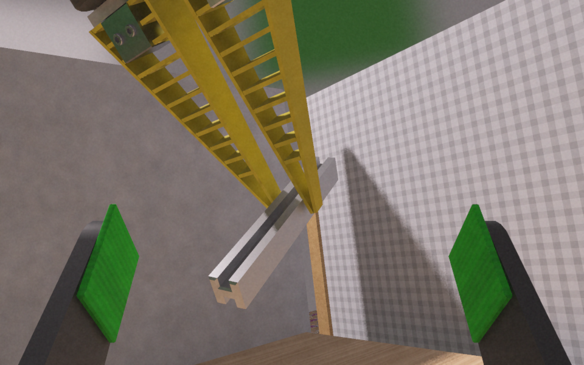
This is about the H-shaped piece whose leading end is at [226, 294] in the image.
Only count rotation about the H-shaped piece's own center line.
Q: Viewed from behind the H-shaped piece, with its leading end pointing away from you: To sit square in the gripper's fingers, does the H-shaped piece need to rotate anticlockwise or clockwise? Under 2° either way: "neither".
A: clockwise

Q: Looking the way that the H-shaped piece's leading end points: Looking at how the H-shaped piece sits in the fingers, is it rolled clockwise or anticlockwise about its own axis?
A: anticlockwise

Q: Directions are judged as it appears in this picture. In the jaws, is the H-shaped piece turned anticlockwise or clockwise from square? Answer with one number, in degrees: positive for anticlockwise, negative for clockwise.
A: -19
